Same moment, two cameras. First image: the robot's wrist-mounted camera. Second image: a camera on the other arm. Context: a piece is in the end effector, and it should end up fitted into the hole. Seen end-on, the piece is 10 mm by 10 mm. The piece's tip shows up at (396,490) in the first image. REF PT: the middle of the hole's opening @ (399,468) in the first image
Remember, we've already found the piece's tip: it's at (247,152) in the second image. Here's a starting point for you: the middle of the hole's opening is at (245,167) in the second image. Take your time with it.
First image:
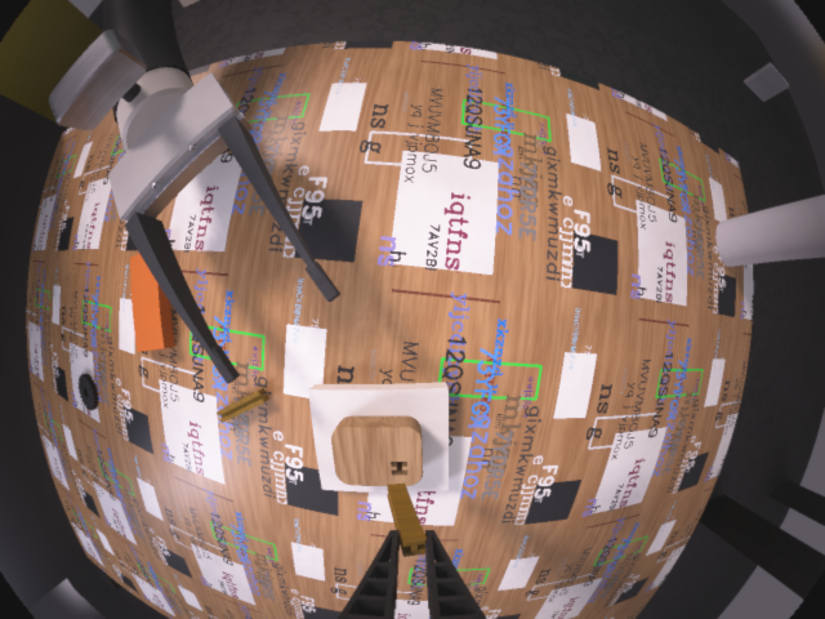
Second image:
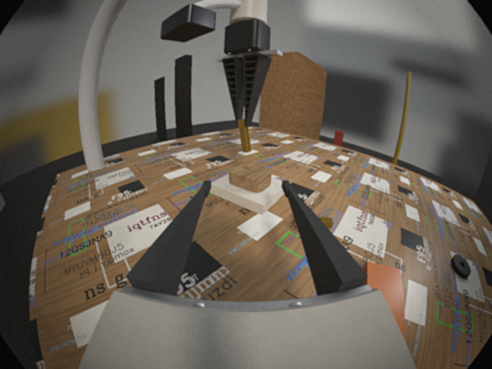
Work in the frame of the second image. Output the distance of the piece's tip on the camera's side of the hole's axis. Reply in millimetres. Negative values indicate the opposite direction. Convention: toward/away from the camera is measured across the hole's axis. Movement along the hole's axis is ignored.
0.6
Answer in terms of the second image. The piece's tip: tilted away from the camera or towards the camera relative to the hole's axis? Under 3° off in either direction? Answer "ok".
Towards
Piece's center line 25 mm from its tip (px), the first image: (404,516)
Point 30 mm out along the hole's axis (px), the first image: (397,494)
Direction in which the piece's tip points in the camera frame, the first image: [-0.20, 0.03, 0.98]
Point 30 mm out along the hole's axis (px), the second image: (246,149)
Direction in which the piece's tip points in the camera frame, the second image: [0.14, 0.92, 0.36]
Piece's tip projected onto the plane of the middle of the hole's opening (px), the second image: (246,167)
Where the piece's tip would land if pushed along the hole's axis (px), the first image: (397,468)
